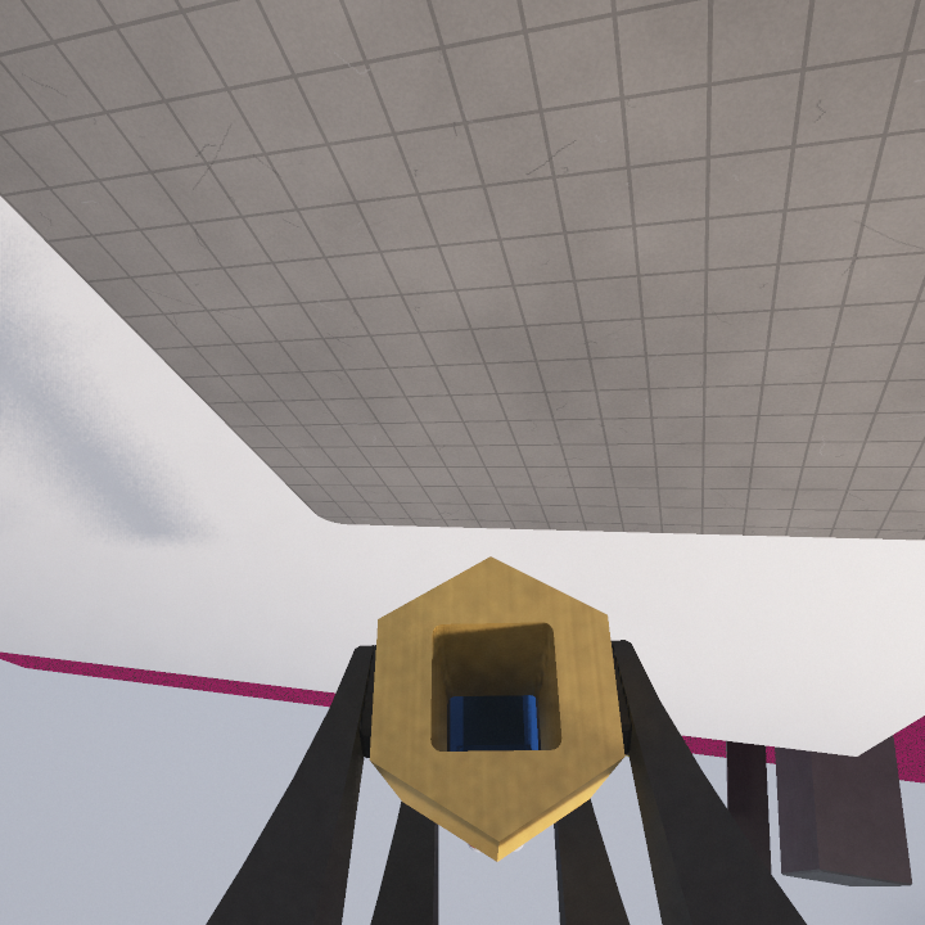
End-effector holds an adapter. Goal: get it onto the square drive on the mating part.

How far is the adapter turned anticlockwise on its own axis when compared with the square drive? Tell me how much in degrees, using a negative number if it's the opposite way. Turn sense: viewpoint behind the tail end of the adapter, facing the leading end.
0.0
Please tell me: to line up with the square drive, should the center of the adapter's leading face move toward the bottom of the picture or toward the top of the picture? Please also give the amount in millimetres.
Up, 4.4 mm
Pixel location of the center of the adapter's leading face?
[493, 743]
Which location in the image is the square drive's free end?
[493, 713]
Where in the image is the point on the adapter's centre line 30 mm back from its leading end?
[494, 685]
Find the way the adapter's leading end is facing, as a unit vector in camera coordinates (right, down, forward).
[0.03, 0.54, 0.84]
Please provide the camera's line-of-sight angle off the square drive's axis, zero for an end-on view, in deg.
12.8°
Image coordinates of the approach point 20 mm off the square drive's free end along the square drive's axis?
[492, 674]
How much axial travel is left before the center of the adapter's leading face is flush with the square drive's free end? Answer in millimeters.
Hard to tell from nearly end-on: probably 0 to 4 mm. A look from the side would help.
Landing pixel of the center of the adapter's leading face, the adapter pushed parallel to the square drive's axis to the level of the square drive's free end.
[493, 745]
